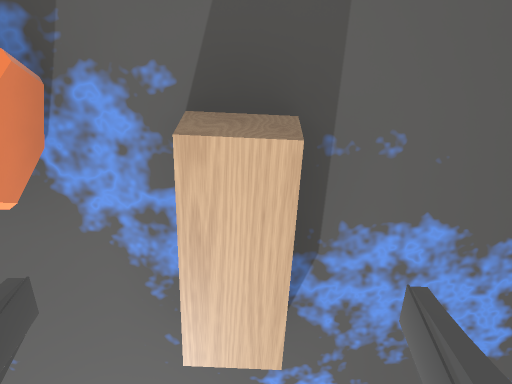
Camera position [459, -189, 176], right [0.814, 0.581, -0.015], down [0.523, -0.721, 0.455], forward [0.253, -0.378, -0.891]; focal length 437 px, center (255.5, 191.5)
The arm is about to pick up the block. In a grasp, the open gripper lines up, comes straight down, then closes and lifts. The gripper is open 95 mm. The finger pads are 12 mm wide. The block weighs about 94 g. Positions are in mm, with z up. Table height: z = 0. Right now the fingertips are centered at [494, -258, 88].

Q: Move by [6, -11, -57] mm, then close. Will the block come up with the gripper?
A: No.

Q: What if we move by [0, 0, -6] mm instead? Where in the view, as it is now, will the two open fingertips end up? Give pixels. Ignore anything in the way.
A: [45, 279] and [396, 287]

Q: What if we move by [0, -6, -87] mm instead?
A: [120, 173] and [336, 178]

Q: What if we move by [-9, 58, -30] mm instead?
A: [140, 66] and [501, 72]

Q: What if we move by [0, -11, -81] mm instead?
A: [111, 187] and [331, 192]

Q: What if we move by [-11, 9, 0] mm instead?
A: [5, 249] and [395, 257]
